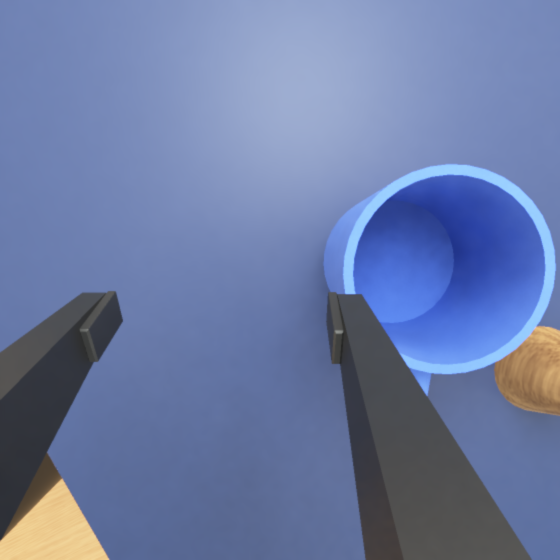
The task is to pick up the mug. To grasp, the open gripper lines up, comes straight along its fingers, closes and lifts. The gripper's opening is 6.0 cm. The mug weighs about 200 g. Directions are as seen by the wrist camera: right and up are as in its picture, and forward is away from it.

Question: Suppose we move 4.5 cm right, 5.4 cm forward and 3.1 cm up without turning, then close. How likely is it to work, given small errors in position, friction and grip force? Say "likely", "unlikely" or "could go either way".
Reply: likely

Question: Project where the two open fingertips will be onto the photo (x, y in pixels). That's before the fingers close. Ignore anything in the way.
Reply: (275, 223) and (418, 223)

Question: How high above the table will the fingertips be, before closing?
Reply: 5.7 cm

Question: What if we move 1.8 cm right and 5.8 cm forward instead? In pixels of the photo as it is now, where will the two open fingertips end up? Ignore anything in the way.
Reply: (215, 297) and (353, 297)

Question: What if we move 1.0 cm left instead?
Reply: (86, 305) and (292, 306)

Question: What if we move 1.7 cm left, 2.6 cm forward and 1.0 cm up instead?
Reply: (101, 274) and (270, 274)

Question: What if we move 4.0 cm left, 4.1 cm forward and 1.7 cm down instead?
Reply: (58, 341) and (211, 342)
